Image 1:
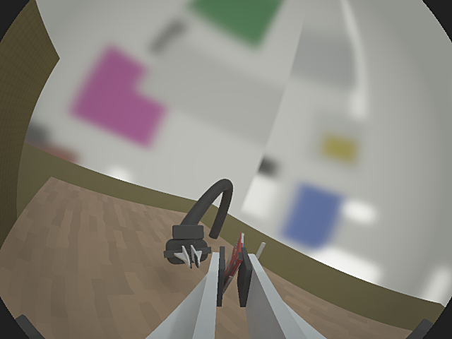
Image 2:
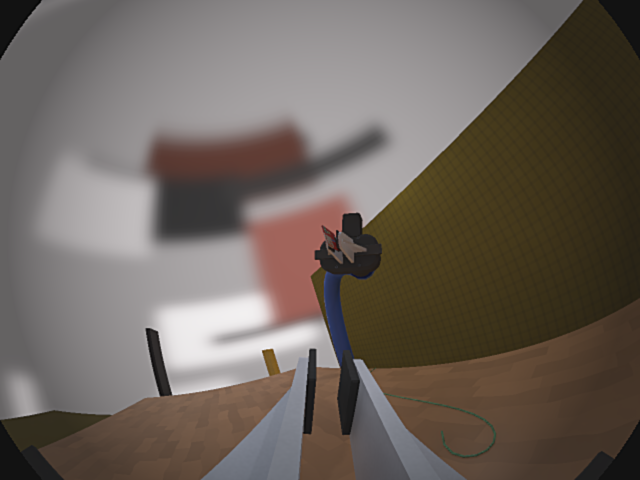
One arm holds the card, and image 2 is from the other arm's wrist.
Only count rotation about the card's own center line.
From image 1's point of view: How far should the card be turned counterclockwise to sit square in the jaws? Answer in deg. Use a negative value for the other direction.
17
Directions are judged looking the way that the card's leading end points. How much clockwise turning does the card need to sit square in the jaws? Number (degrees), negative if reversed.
-17
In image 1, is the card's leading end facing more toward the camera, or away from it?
Away
